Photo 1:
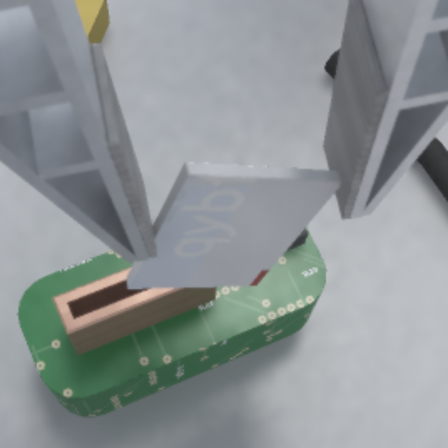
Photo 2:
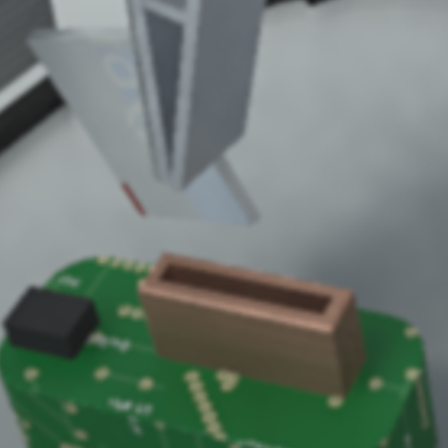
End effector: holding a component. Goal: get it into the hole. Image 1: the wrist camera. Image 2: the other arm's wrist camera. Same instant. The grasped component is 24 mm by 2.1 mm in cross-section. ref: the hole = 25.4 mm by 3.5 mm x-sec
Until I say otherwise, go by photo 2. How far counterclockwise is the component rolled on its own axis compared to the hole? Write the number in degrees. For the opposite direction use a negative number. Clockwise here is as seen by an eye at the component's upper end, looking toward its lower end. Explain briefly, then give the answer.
Across its lower end, its midline runs from (194, 221) to (204, 211)
Matched to the hole, that would run from (196, 221) to (202, 211)
So it's rolled about 13° clockwise
Answer: -13
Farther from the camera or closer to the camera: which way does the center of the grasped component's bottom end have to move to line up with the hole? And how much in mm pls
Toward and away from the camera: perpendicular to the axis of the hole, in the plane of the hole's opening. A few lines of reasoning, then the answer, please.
Photo 2: lower end at (199, 216), hole at (244, 288)
Photo 1: lower end at (193, 282), hole at (136, 284)
Let g be the gap along the axis, d the offset away from photo 2's camera, and s the offset to the right in photo 2
s ≈ -3.6 mm
In photo 2 it looks 11.1 mm out along the axis: 0.72 g + 0.7 d + 0.01 s = 11.1
In photo 1 it looks -1.2 mm out along the axis: 0.37 g - 0.6 d - 0.71 s = -1.2
Solving: g = 5.9 mm, d = 9.9 mm
Answer: Closer, 9.9 mm
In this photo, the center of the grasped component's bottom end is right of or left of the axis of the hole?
Left
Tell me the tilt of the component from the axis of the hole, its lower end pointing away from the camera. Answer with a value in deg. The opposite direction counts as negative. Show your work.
If it were straight, the component would be seen about 49° from end-on
It's seen about 62° from end-on
Its upper end leans 62 - 49 = 13° farther from the camera, so its lower end points closer to the camera
Answer: -13
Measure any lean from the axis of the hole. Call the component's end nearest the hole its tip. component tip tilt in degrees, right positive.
16
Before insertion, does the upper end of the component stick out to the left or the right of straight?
left
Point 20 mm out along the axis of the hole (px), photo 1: (127, 237)
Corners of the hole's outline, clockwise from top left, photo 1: (66, 302), (196, 251), (203, 267), (73, 319)
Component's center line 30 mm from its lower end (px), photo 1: (262, 180)
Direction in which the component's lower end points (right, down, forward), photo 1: [-0.37, 0.39, 0.84]
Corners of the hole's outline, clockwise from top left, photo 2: (168, 262), (334, 296), (323, 315), (156, 280)
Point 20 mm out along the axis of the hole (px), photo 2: (218, 178)
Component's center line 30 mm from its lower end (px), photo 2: (90, 44)
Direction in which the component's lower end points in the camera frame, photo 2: [0.40, 0.81, 0.44]
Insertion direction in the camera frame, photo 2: [0.09, 0.81, 0.58]
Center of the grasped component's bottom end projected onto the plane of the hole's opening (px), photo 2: (207, 247)
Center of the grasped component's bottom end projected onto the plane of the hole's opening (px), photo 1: (193, 294)
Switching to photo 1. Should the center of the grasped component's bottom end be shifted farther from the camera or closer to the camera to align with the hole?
Farther
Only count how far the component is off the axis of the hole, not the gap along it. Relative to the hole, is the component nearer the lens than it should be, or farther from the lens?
Nearer
